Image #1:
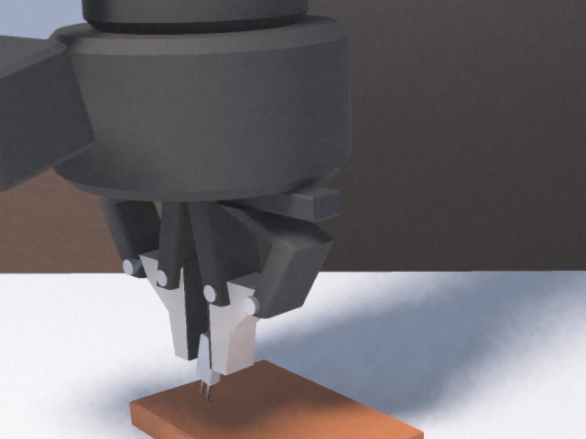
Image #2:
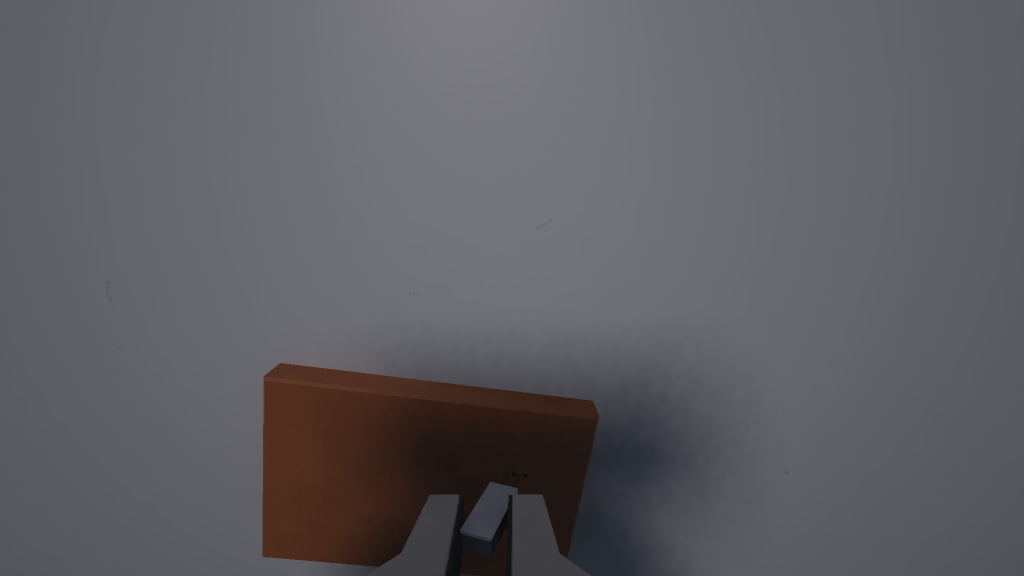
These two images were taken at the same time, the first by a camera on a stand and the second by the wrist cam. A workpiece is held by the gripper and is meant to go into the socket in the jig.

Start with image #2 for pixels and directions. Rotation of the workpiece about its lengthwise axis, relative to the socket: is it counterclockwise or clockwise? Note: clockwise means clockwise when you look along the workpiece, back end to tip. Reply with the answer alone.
Counterclockwise
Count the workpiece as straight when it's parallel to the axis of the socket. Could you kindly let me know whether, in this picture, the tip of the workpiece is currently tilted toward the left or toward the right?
The tip is tilted toward the right.
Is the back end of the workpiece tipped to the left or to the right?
left
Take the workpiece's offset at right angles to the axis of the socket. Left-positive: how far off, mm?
1.3 mm
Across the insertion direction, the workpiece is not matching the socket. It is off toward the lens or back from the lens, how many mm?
Toward the lens, 2.2 mm.
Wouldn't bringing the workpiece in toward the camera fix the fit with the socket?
No
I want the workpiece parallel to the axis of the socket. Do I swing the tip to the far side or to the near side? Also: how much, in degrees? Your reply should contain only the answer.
Near side, 4.7°
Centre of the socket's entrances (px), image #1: (208, 399)
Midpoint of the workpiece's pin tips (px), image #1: (204, 395)
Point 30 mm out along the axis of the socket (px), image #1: (199, 298)
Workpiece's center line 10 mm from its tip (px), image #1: (208, 368)
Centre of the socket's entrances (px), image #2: (519, 475)
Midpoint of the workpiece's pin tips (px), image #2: (514, 474)
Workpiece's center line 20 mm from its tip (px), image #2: (476, 541)
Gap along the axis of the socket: 2.2 mm
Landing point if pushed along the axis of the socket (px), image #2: (513, 467)
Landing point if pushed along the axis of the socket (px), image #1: (205, 403)
